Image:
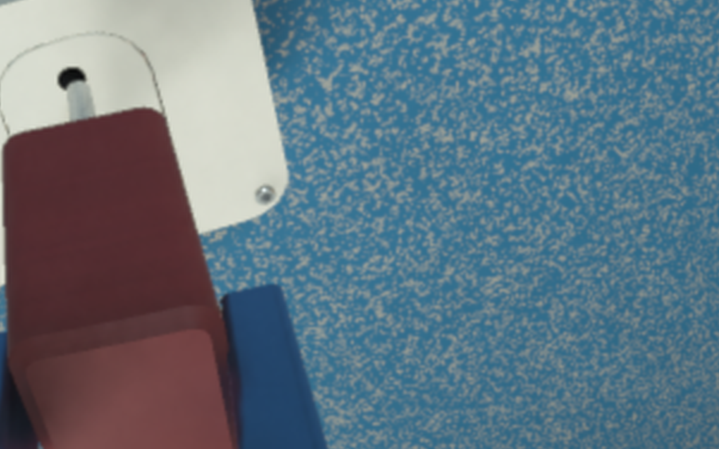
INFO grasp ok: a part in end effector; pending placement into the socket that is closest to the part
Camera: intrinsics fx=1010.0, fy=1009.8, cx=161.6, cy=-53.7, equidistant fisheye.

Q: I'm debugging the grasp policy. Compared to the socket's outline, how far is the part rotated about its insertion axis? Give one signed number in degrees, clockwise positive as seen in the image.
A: 4°
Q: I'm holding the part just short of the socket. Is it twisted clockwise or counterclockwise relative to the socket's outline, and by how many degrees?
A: Clockwise, 4 degrees.
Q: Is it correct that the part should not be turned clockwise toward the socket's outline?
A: Yes
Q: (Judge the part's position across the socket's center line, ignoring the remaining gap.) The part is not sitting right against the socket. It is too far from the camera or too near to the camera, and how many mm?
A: Too near to the camera, by 2.5 mm.
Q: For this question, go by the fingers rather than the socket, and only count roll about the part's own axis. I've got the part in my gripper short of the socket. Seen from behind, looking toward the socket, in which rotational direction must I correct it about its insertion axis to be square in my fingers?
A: Counter-clockwise
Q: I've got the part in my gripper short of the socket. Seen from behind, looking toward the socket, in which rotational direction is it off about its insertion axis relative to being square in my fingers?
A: Clockwise
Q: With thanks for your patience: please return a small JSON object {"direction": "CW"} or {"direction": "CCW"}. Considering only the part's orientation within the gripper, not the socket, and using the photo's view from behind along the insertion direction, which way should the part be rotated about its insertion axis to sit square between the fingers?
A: {"direction": "CCW"}
